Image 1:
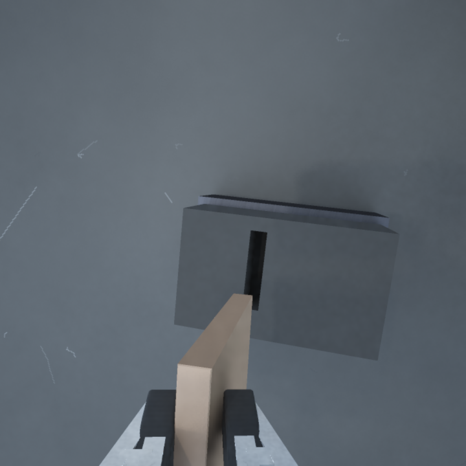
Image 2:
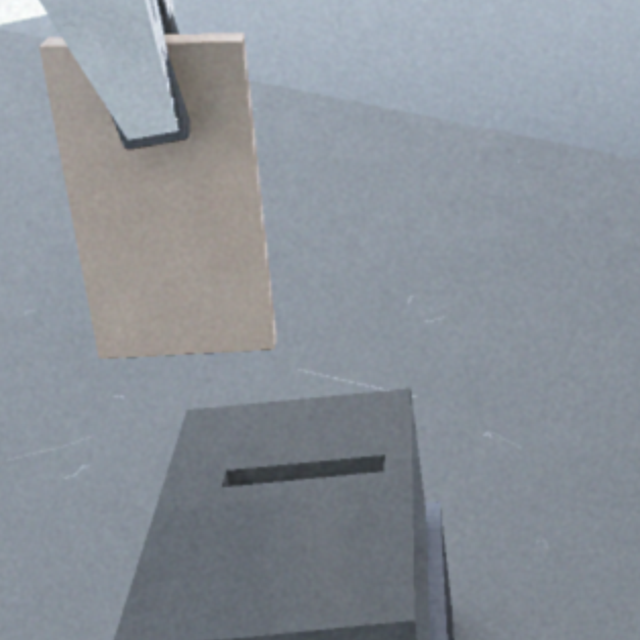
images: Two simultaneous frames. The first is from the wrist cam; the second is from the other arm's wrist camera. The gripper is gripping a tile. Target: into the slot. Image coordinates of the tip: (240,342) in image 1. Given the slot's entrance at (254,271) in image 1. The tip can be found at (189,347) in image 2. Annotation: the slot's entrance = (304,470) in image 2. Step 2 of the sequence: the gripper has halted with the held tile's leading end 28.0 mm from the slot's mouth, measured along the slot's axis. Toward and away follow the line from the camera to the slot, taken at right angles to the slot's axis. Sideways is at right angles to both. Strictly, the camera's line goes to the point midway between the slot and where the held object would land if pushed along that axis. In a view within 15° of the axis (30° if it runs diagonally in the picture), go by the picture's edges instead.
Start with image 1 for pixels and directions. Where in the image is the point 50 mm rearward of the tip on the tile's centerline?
(193,444)
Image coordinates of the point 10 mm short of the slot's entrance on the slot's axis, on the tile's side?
(250,277)
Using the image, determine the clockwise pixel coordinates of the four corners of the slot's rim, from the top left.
(250,230), (267,232), (258,310), (242,308)
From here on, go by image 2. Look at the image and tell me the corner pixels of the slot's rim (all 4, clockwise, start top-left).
(225,470), (384,454), (384,471), (221,487)
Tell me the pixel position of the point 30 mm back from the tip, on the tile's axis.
(164,181)
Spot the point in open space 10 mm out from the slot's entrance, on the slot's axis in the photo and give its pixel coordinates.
(295,425)
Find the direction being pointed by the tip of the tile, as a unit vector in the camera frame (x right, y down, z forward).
[0.00, 0.86, 0.52]
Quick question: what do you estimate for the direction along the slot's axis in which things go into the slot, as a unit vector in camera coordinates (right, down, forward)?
[0.07, 0.85, 0.52]
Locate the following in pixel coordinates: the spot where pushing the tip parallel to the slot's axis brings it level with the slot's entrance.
(220,481)
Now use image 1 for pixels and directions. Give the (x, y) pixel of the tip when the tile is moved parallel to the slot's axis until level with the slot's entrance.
(252,311)
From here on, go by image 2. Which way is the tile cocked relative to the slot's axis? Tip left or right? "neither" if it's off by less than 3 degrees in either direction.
Left
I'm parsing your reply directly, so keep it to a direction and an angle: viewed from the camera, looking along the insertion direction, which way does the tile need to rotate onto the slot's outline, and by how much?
clockwise 3.1°
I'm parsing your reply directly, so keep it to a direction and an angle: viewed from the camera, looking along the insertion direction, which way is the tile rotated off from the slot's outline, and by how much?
counterclockwise 3.1°
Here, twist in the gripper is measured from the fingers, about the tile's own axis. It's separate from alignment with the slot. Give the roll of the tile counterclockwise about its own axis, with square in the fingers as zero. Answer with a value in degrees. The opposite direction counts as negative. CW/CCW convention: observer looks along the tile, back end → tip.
-1.6
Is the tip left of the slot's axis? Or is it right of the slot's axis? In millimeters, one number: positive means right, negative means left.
-15.8
